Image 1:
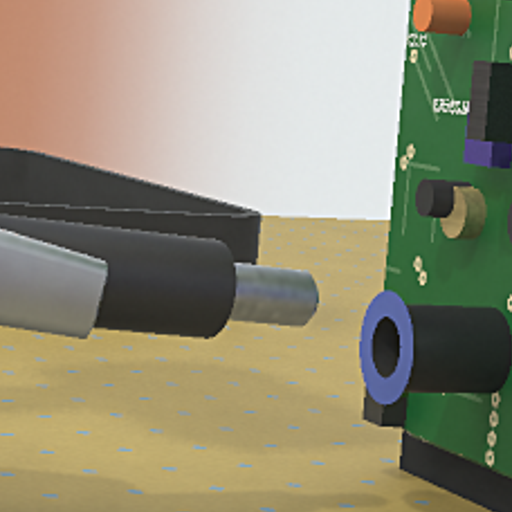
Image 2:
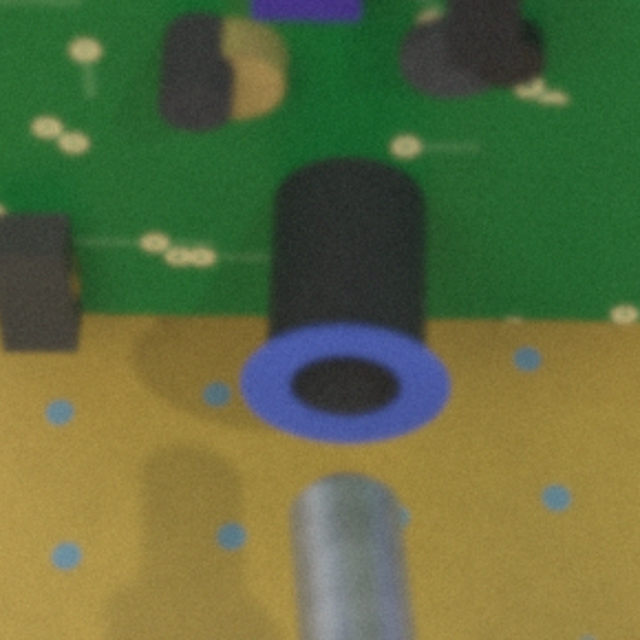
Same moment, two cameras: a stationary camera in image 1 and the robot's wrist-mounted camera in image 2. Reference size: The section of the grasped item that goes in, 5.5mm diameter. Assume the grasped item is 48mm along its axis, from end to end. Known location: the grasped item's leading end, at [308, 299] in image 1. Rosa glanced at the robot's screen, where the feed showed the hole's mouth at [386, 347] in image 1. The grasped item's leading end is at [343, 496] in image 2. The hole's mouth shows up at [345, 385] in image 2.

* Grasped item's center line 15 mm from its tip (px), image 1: [174, 285]
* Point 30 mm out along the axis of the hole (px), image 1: [102, 339]
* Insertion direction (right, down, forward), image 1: [0.90, 0.09, 0.43]
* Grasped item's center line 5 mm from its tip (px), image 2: [352, 585]
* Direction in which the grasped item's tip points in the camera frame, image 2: [-0.08, -0.63, 0.77]
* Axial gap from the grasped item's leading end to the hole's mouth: 9 mm
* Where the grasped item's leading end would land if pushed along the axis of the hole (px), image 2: [347, 338]
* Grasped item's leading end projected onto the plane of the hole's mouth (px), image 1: [391, 302]
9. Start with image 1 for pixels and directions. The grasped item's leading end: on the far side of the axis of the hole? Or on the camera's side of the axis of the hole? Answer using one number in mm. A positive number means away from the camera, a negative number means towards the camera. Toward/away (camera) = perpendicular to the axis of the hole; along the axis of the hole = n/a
-1
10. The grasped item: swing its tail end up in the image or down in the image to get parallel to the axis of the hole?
Down
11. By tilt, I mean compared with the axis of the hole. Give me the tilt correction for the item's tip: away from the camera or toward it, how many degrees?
Toward the camera, 7°
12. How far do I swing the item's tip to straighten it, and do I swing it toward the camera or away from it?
7°, toward the camera
